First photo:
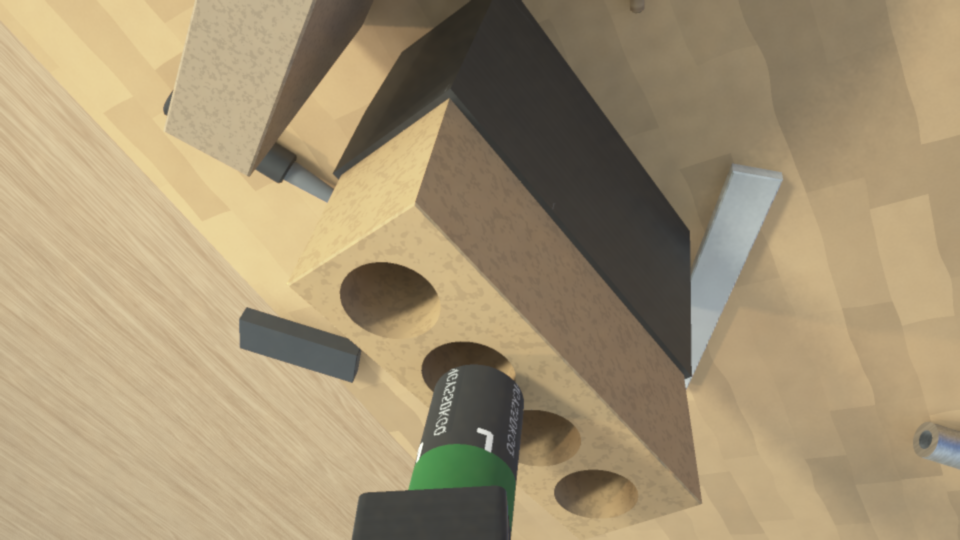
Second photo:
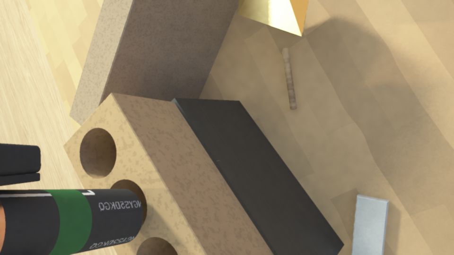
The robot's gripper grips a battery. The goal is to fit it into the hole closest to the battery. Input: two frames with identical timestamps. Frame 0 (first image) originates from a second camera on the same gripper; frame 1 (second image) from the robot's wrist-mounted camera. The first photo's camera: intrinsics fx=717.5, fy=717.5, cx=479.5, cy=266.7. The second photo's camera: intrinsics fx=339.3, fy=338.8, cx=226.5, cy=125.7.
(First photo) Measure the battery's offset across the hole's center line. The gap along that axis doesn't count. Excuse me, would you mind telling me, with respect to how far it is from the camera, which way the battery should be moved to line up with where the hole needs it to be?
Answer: Nearer the camera
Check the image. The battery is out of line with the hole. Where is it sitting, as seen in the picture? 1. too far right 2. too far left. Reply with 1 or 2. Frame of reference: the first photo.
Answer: 1
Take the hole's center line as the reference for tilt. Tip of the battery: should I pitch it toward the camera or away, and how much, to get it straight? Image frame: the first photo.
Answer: Toward, 7°
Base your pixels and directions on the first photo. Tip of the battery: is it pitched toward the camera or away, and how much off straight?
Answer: Away, 7°
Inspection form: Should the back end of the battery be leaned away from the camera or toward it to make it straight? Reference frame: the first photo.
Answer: The back end should be leaned 7° away from the camera.
